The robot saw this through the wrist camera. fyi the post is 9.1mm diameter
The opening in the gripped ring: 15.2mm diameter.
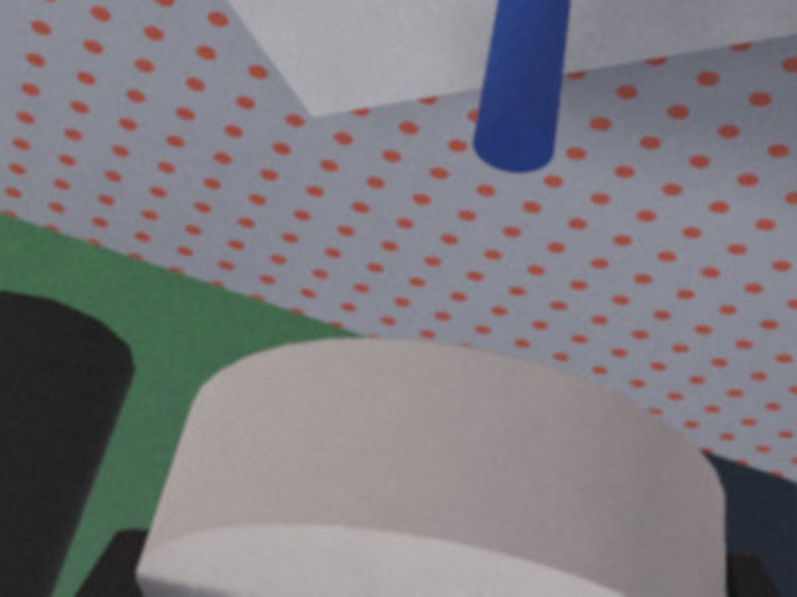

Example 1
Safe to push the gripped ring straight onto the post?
Yes. It's lined up and straight, so push it straight on.
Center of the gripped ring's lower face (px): (450, 474)
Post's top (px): (513, 147)
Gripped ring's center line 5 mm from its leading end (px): (441, 532)
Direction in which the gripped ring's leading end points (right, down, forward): [0.16, -0.70, 0.70]
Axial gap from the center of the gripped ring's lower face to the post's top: 37.3 mm
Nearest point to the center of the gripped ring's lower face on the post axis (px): (465, 480)
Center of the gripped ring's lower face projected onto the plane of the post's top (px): (501, 142)
